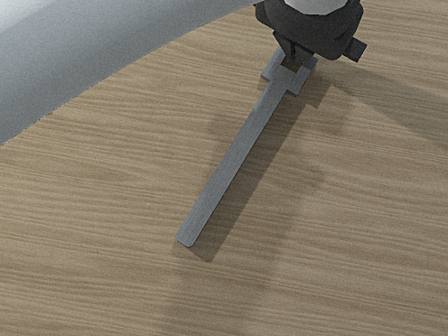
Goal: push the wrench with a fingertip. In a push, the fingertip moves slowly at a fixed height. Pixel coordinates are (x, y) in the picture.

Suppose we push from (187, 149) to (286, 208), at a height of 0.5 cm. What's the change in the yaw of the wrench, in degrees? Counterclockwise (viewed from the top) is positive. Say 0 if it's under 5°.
41

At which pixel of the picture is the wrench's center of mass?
(248, 135)
